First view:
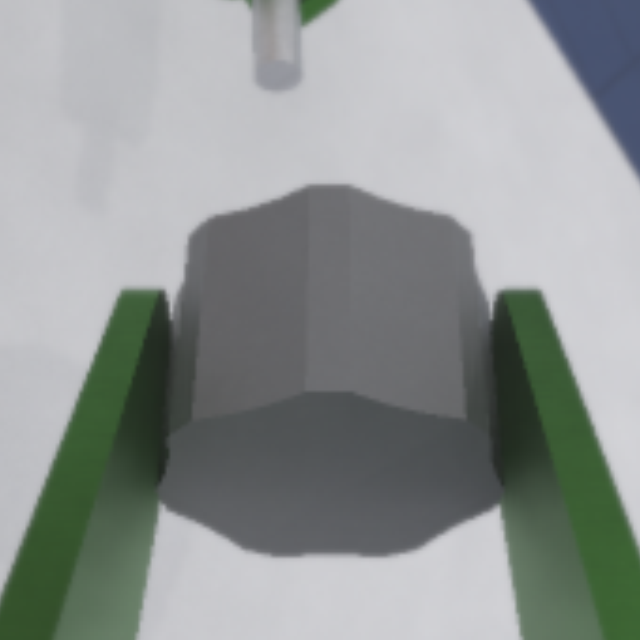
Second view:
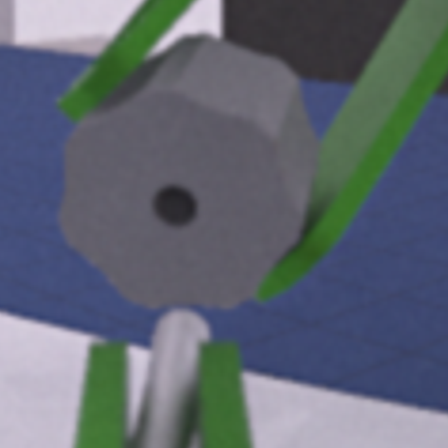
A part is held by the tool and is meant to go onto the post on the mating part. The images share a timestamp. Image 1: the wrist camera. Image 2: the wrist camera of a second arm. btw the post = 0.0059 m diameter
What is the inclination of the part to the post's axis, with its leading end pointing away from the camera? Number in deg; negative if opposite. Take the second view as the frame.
4.8
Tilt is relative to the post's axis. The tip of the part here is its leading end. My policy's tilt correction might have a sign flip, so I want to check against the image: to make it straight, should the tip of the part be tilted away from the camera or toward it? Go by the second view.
The tip should be tilted toward the camera.
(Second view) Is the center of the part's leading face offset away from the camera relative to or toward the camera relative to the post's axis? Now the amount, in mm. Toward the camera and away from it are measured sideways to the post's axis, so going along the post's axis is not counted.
toward, 3.0 mm
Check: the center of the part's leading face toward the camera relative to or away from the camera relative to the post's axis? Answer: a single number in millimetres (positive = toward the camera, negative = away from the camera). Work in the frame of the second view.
3.0
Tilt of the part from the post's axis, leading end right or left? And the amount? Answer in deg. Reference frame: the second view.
left, 6.5°
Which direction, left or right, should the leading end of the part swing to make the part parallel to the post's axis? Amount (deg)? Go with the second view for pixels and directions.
right, 6.5°
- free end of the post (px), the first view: x=278, y=76
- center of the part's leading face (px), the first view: x=330, y=287
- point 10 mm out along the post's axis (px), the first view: x=279, y=144
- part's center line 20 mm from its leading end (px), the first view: x=330, y=451
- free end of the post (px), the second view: x=182, y=333
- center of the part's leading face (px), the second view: x=175, y=206
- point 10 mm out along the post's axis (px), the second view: x=189, y=295
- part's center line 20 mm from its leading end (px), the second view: x=204, y=148
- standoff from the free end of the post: 29.2 mm
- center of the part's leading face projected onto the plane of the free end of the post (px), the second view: x=152, y=303
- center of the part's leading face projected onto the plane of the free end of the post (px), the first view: x=319, y=73
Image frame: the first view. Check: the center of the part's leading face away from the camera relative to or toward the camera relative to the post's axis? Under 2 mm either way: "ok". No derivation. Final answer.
ok
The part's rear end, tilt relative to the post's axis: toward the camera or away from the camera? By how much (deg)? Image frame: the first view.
toward, 7.6°
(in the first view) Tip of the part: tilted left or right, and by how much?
Right by 2.6°
